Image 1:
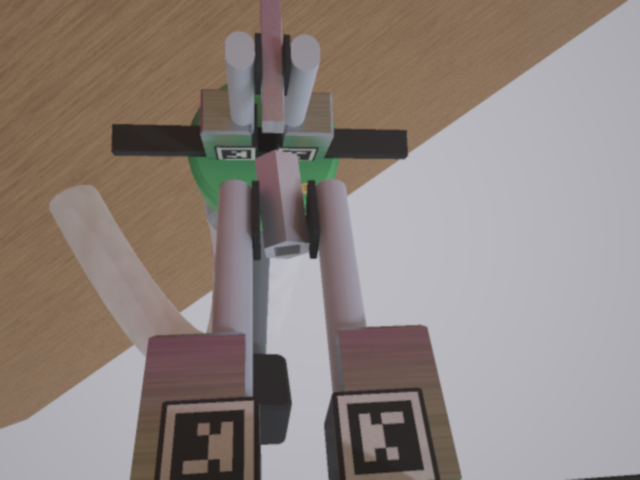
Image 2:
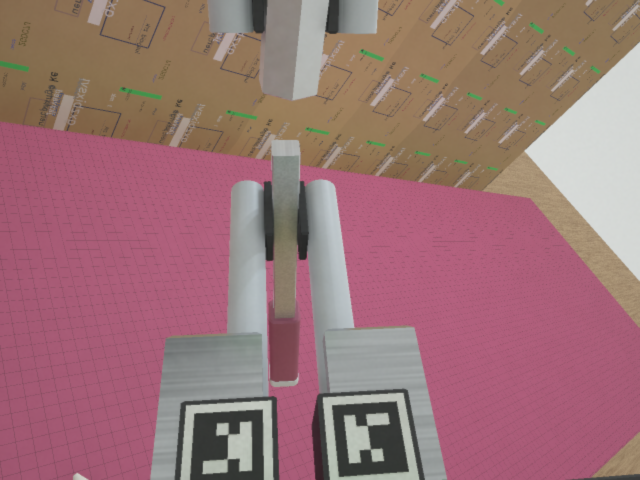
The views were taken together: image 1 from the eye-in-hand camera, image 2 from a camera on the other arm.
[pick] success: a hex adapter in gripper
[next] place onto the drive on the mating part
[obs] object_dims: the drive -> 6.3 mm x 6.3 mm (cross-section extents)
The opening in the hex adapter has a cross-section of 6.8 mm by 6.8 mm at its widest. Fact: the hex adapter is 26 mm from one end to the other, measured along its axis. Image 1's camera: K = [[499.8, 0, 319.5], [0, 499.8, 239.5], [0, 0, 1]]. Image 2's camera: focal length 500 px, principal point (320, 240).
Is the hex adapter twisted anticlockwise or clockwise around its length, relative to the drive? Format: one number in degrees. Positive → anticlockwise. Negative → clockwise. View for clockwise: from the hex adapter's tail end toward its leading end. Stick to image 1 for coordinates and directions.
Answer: 6

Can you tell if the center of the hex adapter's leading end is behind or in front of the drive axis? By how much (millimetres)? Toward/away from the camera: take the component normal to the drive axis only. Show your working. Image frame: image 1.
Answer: Image 1: leading end at (276, 162), drive at (273, 127)
Image 2: leading end at (287, 88), drive at (285, 147)
Let g be the gap along the axis, d the offset away from image 1's camera, and s the offset to the right in image 1
s ≈ 0.6 mm
In image 1 it looks 9.5 mm out along the axis: 0.86 g + 0.51 d = 9.5
In image 2 it looks 12.5 mm out along the axis: 0.84 g - 0.54 d + 0.06 s = 12.5
Solving: g = 12.9 mm, d = -3.1 mm
Answer: in front, 3.1 mm

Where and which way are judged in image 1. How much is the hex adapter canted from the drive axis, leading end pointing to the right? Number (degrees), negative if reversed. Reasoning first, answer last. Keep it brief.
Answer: Leading end at (276, 162)
20 mm back along its center line: (284, 228)
If it were straight, that would be at (278, 230)
The difference has a component of 6.2 px to the right
At about 3.81 px/mm, that's 6.2 / 3.81 = 1.6 mm
Its tail end leans asin(1.6 / 20) = 5° that way, so its leading end points to the left
Answer: -5

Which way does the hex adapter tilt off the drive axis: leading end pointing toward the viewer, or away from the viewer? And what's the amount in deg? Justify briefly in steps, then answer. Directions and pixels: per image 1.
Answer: Leading end at (276, 162)
20 mm back along its center line: (284, 228)
If it were straight, that would be at (278, 230)
The difference has a component of 1.6 px toward the viewer
At about 1.26 px/mm, that's 1.6 / 1.26 = 1.3 mm
Its tail end leans asin(1.3 / 20) = 4° that way, so its leading end points away from the viewer
Answer: away, 4°
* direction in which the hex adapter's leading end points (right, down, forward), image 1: [-0.14, -0.92, 0.36]
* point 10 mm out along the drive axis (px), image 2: (286, 107)
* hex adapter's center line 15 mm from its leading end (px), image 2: (294, 14)
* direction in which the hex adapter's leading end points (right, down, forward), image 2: [-0.13, 0.77, 0.63]
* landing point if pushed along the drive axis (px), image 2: (286, 140)
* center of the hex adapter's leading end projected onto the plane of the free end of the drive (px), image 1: (275, 121)
